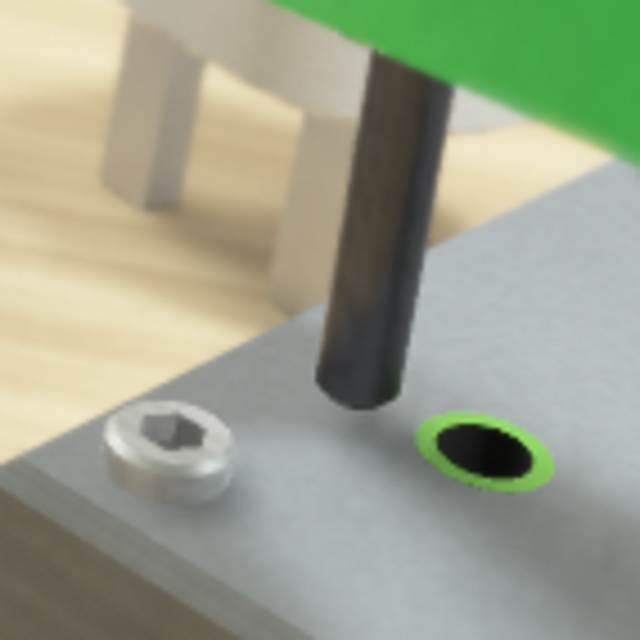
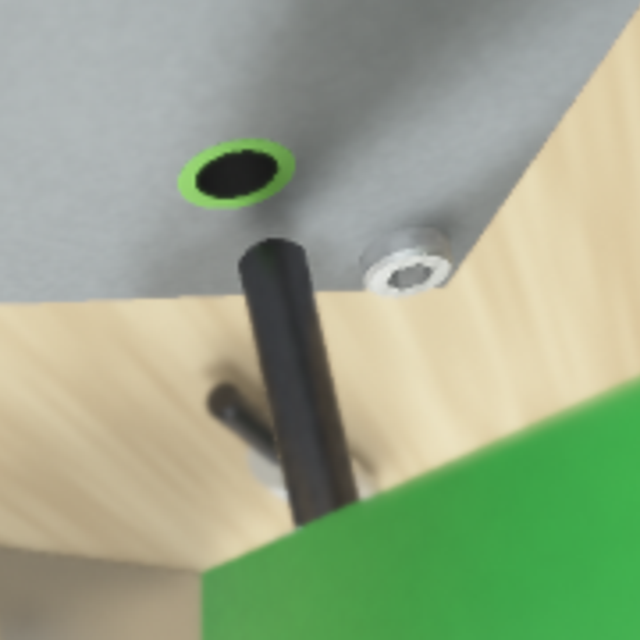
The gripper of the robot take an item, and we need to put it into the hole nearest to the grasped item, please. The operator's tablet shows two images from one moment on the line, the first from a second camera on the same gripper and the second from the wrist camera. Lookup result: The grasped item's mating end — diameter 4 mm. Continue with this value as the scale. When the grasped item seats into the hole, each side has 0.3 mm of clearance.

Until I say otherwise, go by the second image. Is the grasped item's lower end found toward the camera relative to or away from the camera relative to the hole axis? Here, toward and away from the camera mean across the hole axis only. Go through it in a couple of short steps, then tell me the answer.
The second image: tip at (269, 250), hole at (236, 174)
The first image: tip at (355, 394), hole at (484, 451)
Let g be the gap along the axis, d the offset away from the second image's camera, and s the offset to the right in the second image
s ≈ 0.9 mm
In the second image it looks 4.5 mm out along the axis: 0.85 g + 0.53 d = 4.5
In the first image it looks -6.3 mm across the axis (right is positive): -1.0 d - 0.05 s = -6.3
Solving: g = 1.4 mm, d = 6.3 mm
Answer: away
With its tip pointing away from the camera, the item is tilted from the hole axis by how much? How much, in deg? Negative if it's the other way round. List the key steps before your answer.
If it were straight, the item would be seen about 61° from end-on
It's seen about 63° from end-on
Its tail end leans 63 - 61 = 2° away from the camera, so its tip points toward the camera
Answer: -2
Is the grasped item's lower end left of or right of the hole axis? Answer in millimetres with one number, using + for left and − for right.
-0.9
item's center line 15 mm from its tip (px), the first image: (409, 90)
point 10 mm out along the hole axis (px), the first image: (531, 255)
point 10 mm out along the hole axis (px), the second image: (272, 339)
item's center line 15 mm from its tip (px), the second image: (322, 492)
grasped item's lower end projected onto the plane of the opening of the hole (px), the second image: (265, 229)
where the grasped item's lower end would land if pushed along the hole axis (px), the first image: (349, 421)
